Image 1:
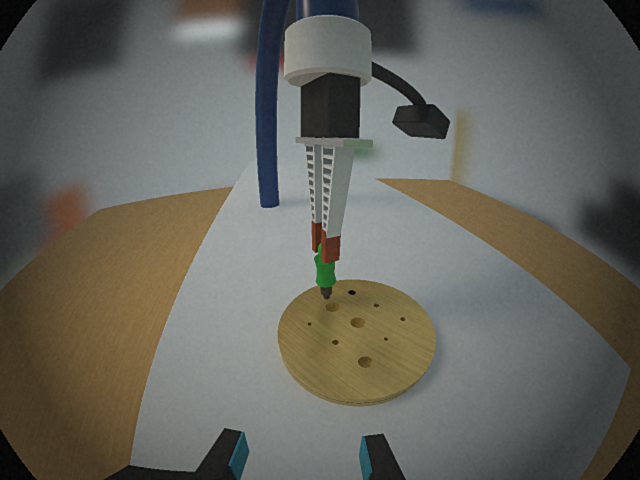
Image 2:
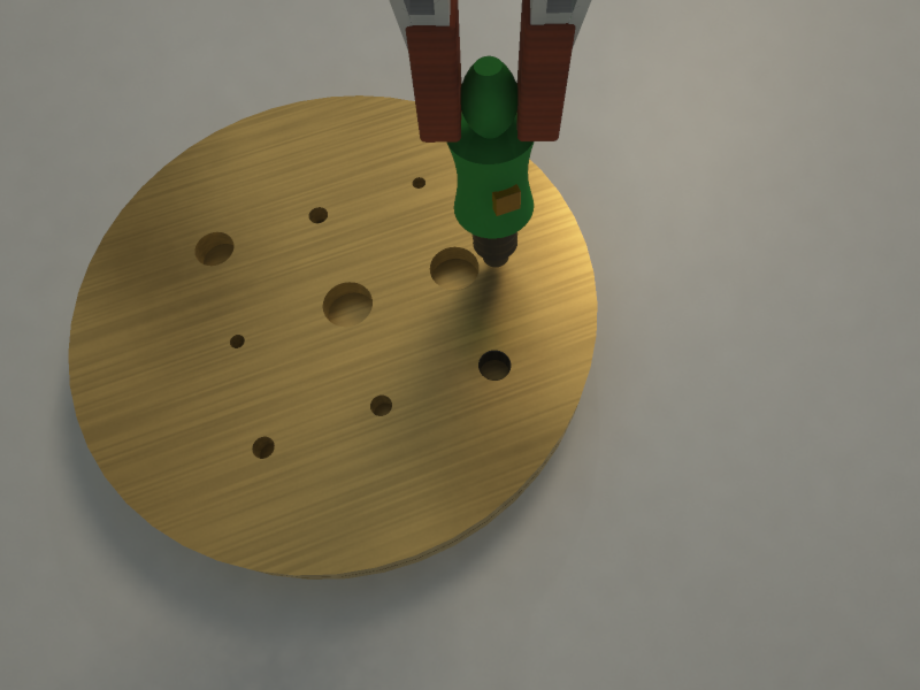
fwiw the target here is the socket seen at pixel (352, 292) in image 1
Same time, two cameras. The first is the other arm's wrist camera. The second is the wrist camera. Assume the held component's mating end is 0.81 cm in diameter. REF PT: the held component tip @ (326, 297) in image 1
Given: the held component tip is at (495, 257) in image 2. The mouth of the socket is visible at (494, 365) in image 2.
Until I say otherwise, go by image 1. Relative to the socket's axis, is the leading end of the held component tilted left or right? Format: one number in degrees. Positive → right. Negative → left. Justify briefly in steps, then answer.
Leading end at (326, 297)
30 mm back along its center line: (325, 276)
If it were straight, that would be at (327, 275)
The difference has a component of 1.2 px left
At about 0.96 px/mm, that's 1.2 / 0.96 = 1.2 mm
Its top leans asin(1.2 / 30) = 2° that way, so its leading end points right
Final answer: +2
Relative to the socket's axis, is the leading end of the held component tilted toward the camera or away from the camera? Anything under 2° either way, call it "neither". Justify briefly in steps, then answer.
If it were straight, the held component would be seen about 49° from end-on
It's seen about 46° from end-on
Its top leans 49 - 46 = 3° toward the camera, so its leading end points away from the camera
Final answer: away
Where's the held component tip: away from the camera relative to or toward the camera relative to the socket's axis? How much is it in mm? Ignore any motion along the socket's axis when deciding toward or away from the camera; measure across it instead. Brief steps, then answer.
Image 1: leading end at (326, 297), socket at (352, 292)
Image 2: leading end at (495, 257), socket at (494, 365)
Let g be the gap along the axis, d the offset away from image 1's camera, and s the offset to the right in image 1
s ≈ -28.7 mm
In image 1 it looks -8.2 mm out along the axis: 0.77 g + 0.63 d + 0.04 s = -8.2
In image 2 it looks -0.2 mm across the axis (right is positive): 0.87 d - 0.5 s = -0.2
Solving: g = 4.5 mm, d = -16.7 mm
Final answer: 16.7 mm toward
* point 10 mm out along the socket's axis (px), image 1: (352, 285)
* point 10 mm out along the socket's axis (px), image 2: (494, 352)
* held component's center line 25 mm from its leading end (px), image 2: (493, 205)
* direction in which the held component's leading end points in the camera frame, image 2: [0.07, 0.46, 0.88]
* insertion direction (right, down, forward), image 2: [0.04, 0.40, 0.91]
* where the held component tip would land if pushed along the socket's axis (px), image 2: (495, 265)
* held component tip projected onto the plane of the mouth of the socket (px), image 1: (326, 300)
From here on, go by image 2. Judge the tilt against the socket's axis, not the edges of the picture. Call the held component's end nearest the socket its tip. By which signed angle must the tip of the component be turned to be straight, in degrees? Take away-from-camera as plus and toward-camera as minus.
+4°
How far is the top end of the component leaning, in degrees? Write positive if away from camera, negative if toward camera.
+4°
